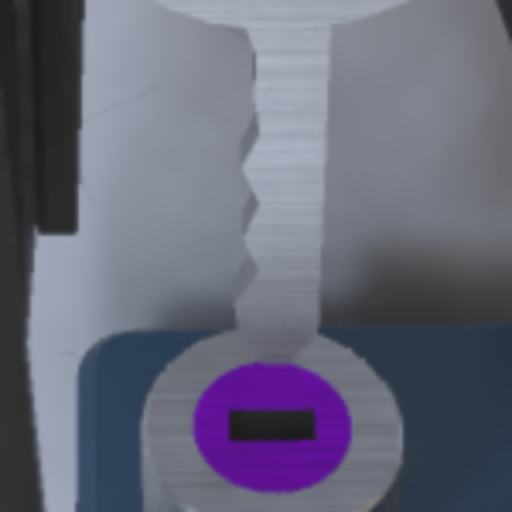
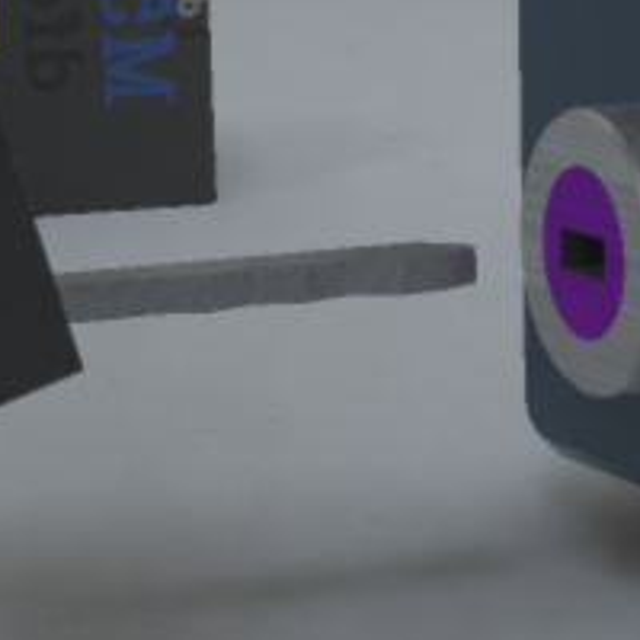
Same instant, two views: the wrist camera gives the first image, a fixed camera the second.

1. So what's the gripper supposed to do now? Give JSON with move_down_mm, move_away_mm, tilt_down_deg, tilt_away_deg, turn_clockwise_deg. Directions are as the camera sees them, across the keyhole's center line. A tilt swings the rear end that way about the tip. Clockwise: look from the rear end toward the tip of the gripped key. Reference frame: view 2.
{"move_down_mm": 0.1, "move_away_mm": 0.0, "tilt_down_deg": 0, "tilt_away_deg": 0, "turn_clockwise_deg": 0}
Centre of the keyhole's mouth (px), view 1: [272, 425]
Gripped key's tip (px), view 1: [273, 349]
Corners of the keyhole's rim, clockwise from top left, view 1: [227, 410], [314, 409], [317, 441], [229, 442]
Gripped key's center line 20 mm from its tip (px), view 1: [278, 155]
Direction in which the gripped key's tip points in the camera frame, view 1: [0.02, 0.83, 0.55]
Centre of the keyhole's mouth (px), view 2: [583, 253]
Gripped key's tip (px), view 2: [470, 262]
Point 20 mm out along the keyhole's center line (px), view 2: [318, 278]
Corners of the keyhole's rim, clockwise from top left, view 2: [560, 226], [605, 238], [606, 281], [561, 268]
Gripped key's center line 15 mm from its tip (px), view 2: [266, 281]
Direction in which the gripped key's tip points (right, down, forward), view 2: [0.87, -0.15, 0.47]
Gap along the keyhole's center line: 9 mm
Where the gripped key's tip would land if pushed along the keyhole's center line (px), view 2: [583, 252]
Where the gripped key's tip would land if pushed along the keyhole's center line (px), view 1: [271, 426]
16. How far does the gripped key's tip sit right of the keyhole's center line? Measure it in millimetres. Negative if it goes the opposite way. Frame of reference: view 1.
0
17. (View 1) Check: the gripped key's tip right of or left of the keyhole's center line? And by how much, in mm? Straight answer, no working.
0 mm
